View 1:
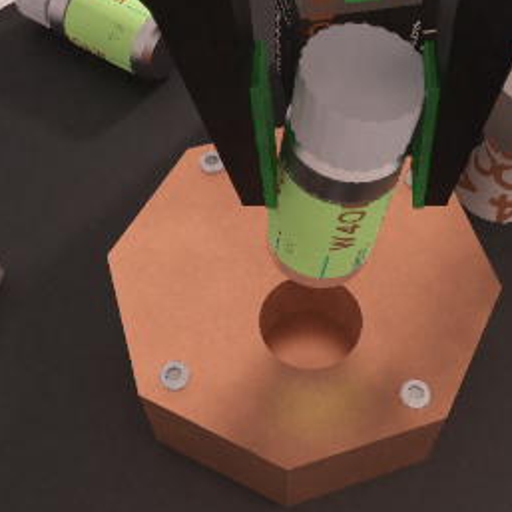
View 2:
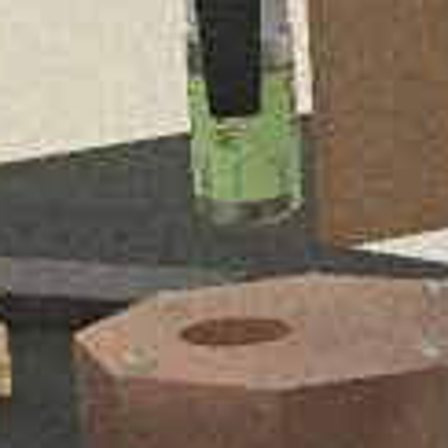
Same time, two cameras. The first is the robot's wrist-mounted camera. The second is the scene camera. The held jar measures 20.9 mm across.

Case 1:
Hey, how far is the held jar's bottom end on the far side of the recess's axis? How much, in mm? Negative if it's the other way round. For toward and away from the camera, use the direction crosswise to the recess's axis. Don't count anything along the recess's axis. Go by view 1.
4.6
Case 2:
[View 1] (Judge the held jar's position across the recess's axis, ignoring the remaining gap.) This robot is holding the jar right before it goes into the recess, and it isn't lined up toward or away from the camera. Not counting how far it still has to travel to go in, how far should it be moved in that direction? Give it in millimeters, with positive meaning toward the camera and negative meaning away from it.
+4.6 mm
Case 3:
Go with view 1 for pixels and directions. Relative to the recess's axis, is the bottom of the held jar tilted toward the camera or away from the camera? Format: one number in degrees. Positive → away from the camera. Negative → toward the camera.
-0.3
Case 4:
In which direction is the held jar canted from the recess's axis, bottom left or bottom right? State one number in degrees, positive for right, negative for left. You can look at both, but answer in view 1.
-6.1
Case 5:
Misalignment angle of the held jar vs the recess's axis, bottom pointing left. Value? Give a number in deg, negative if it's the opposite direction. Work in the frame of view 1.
6.1
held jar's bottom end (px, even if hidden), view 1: (316, 246)
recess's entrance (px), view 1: (310, 320)
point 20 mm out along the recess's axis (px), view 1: (313, 276)
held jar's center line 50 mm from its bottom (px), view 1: (363, 75)
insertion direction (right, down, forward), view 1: [-0.06, 0.54, 0.84]
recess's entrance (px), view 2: (234, 331)
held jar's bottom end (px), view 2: (249, 213)
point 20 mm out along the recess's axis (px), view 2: (227, 234)
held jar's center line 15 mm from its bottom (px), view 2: (245, 140)
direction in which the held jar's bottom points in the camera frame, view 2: [0.10, 0.92, 0.38]
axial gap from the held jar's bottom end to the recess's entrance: 24.2 mm
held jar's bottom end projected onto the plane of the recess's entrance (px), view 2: (256, 330)
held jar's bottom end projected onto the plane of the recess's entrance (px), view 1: (312, 301)
